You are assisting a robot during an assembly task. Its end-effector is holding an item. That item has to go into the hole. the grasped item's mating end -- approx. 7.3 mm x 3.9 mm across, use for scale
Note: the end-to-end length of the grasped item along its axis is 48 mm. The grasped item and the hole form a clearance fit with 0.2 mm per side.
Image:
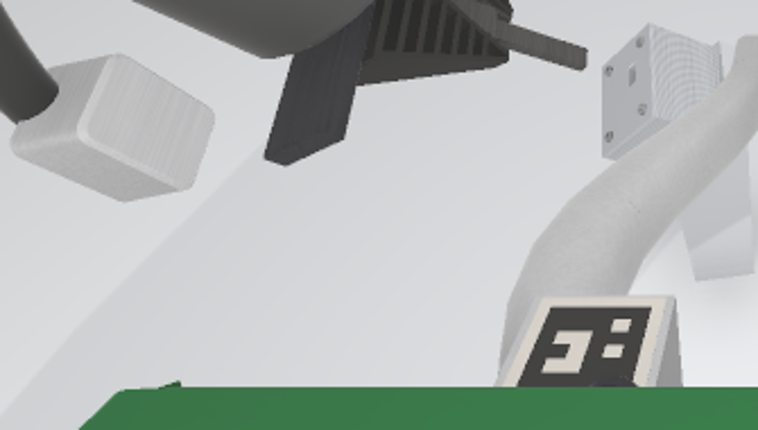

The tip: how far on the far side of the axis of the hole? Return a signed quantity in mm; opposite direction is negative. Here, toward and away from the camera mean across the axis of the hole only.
0.0
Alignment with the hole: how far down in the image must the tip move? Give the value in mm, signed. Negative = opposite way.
0.0
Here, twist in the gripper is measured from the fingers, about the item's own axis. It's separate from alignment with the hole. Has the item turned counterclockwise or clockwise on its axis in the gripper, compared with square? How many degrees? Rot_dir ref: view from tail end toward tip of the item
Can't tell exactly from this view: somewhere between 21 degrees clockwise and 28 degrees counterclockwise. I'd look again from closer, or from another side.
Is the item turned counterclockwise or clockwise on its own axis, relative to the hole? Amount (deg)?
Can't tell exactly from this view: somewhere between 12 degrees clockwise and 38 degrees counterclockwise. A closer look or another angle would help.
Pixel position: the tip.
(584, 60)
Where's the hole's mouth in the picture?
(631, 74)
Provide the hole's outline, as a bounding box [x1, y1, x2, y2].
[627, 63, 634, 87]
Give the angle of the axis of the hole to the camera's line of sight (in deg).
63
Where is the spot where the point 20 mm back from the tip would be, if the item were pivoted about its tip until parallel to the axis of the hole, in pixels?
(528, 42)
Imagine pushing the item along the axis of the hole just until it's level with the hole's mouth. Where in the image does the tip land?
(631, 74)
